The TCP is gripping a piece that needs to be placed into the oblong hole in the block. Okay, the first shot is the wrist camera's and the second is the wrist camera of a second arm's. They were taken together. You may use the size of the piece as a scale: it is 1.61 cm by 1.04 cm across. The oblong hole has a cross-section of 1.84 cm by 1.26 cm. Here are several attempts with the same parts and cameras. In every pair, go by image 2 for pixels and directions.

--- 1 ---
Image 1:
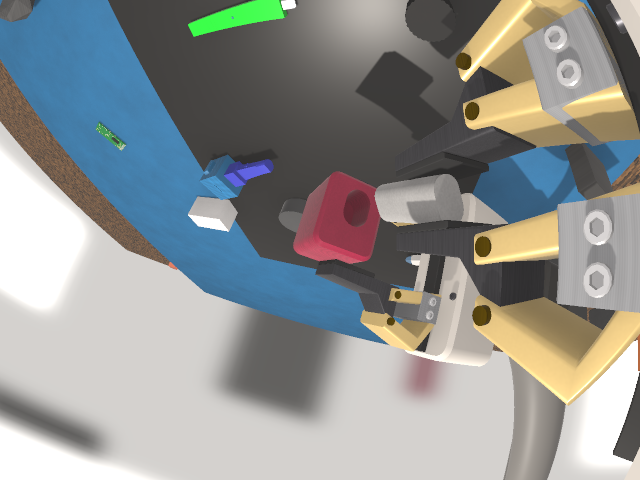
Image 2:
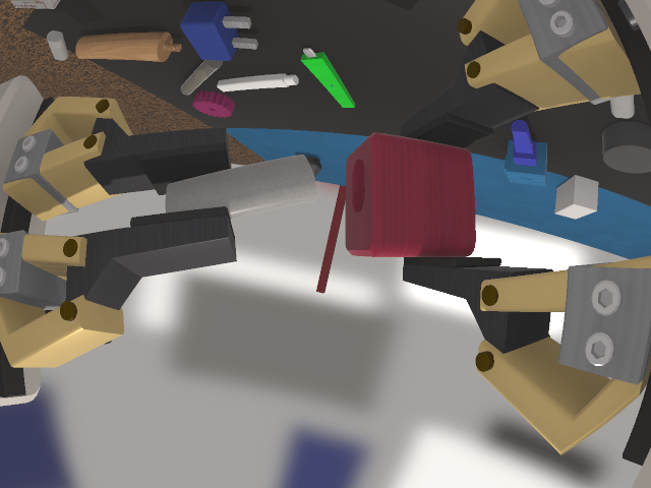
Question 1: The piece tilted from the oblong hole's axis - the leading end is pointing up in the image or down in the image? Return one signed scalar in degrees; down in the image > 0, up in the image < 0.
-14
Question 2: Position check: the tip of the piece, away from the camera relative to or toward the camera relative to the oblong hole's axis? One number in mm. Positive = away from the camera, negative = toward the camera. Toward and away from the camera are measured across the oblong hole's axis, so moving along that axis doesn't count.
-5.8
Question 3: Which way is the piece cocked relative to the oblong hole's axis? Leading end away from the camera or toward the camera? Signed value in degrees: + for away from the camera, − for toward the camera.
4
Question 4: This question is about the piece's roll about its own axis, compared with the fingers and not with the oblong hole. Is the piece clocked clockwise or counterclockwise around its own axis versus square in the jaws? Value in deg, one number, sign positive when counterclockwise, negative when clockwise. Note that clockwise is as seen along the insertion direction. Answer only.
21
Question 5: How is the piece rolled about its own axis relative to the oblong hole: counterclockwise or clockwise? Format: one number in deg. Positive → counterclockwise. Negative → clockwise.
40
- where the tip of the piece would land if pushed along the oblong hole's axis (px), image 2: [364, 180]
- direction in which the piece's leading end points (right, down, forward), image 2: [0.95, -0.23, 0.22]

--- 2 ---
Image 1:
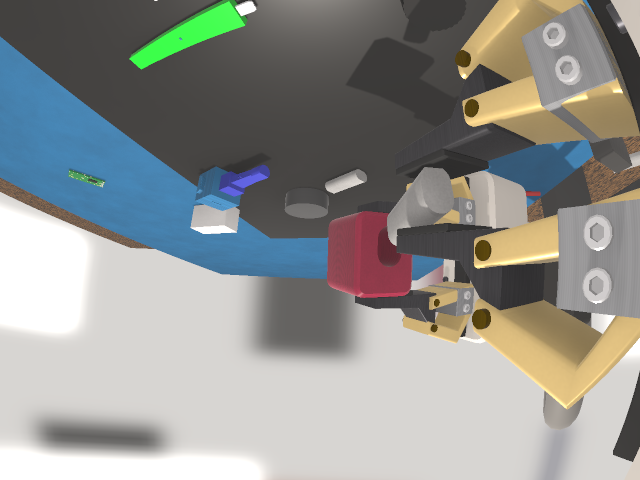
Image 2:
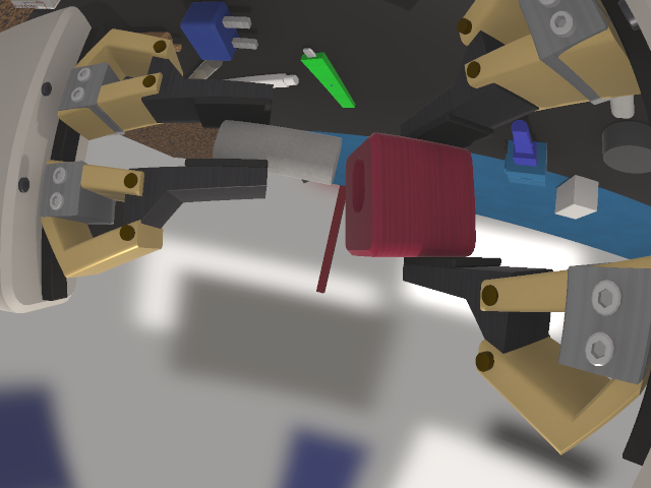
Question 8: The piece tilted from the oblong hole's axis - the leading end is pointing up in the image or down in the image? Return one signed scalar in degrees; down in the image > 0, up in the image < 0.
8
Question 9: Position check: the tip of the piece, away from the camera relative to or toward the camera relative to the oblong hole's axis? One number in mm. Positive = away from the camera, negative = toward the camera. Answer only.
2.0
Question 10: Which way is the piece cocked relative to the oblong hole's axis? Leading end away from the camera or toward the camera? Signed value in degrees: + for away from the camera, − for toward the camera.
-19
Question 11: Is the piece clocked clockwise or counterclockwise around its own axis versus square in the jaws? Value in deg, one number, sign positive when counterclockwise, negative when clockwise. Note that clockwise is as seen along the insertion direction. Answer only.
2
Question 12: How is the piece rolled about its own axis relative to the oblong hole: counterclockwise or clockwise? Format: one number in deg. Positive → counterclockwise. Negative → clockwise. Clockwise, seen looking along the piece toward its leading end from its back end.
1
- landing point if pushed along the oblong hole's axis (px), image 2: [358, 163]
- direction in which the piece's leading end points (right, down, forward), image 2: [0.97, 0.23, -0.06]
